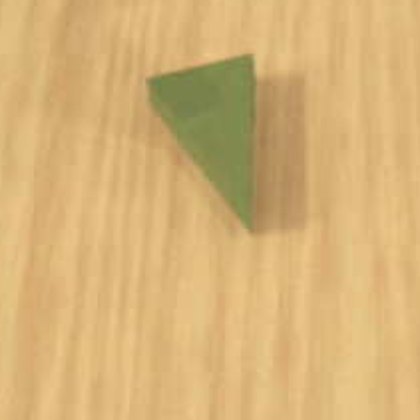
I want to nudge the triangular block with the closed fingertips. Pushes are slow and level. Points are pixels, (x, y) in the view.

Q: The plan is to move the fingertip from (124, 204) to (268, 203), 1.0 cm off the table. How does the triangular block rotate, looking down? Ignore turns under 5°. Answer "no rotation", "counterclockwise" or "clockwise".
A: counterclockwise
